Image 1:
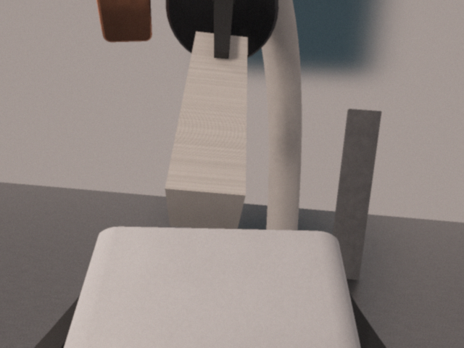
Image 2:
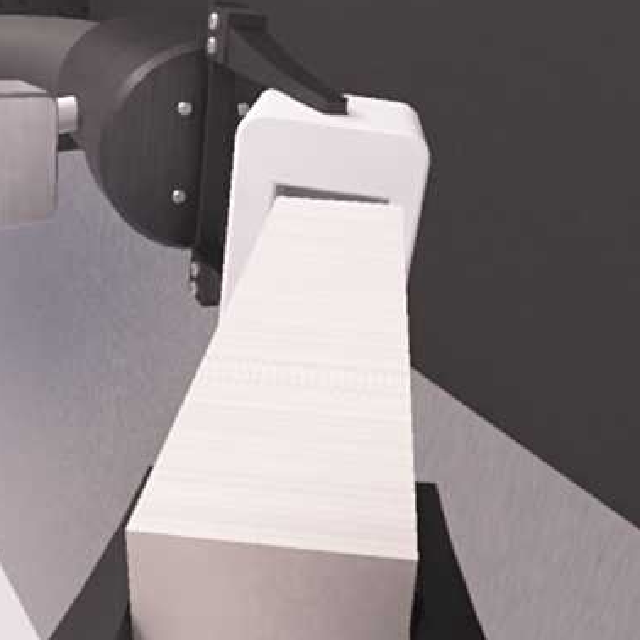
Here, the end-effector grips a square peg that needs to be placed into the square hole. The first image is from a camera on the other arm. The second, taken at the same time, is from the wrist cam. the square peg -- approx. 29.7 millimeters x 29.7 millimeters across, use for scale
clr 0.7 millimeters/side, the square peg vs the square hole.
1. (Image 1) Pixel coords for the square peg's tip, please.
[204, 212]
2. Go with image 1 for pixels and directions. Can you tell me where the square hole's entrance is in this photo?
[217, 265]
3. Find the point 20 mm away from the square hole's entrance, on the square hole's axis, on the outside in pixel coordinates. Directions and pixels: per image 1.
[219, 215]
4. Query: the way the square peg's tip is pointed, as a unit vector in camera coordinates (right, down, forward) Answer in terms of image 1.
[-0.04, 0.80, -0.60]
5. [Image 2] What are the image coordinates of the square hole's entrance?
[324, 246]
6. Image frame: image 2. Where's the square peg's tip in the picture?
[336, 258]
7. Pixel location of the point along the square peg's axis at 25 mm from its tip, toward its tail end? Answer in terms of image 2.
[327, 304]
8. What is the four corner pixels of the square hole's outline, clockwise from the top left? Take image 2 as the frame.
[275, 185], [389, 201], [371, 304], [263, 288]
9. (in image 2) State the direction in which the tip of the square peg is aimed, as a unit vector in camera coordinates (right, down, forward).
[0.09, -0.36, 0.93]
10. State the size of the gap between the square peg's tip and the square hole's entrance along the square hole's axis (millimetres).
23.5
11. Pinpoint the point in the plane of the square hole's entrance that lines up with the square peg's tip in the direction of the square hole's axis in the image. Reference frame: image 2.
[339, 226]
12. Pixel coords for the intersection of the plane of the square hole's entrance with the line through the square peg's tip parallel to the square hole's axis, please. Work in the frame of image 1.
[199, 268]
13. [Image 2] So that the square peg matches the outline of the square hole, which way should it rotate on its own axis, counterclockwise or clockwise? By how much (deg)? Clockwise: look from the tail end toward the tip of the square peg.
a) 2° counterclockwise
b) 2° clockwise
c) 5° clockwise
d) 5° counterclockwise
c
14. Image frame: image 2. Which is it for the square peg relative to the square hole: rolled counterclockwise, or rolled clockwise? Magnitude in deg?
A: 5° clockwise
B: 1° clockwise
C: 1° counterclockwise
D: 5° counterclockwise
D
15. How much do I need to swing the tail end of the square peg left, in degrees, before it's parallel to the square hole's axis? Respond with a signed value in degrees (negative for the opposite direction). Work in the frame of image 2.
-2
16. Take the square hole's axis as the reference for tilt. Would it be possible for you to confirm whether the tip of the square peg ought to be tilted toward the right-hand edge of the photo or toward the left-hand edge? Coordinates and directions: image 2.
It ought to be tilted toward the left-hand edge.
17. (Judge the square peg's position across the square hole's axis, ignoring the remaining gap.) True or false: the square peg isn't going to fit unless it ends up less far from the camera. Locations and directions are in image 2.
False
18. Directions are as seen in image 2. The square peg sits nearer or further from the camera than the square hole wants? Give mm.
Nearer, 6.4 mm.
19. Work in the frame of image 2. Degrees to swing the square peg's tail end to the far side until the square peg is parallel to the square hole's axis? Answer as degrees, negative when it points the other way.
-1
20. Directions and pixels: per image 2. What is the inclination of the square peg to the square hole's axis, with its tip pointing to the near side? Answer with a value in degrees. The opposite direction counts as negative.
+1
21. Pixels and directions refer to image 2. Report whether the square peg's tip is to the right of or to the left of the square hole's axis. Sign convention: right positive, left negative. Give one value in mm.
+3.3
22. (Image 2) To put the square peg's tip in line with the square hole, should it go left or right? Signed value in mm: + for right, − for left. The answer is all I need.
-3.3
